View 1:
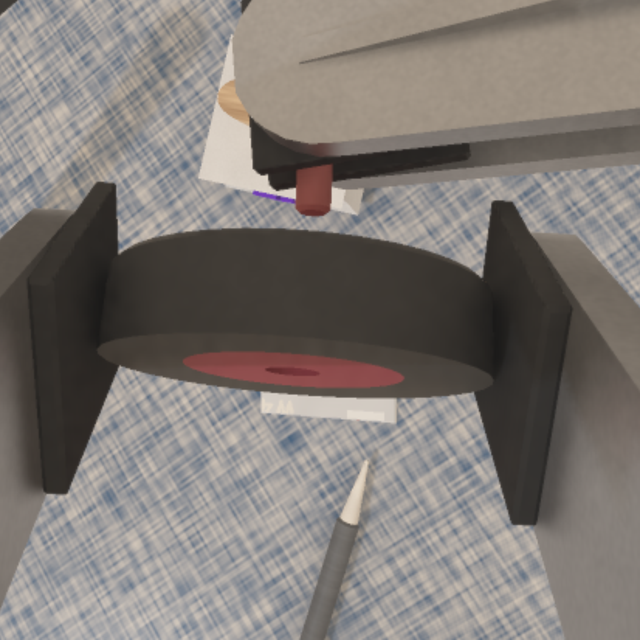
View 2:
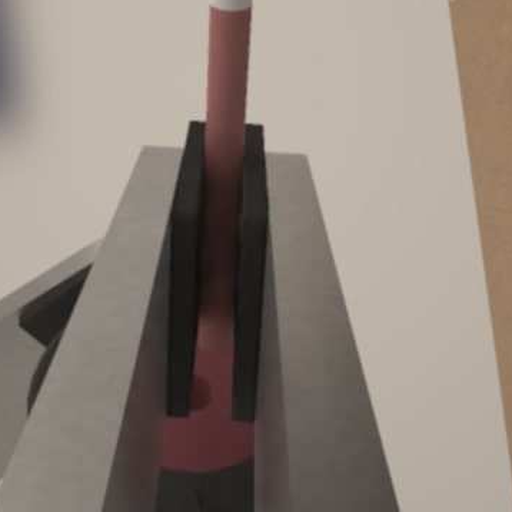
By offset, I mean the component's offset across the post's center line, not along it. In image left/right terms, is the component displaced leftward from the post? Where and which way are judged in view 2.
Yes

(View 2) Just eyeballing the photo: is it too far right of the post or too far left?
It's too far left.

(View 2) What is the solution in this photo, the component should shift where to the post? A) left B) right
B

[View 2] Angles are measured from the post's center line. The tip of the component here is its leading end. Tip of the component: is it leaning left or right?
Right.

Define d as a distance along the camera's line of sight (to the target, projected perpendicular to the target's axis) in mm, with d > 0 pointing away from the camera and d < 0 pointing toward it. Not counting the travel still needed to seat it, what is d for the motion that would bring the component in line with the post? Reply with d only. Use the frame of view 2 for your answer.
-0.6

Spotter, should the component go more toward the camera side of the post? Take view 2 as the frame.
Yes

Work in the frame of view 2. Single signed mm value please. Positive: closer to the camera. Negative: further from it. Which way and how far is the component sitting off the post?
-0.6
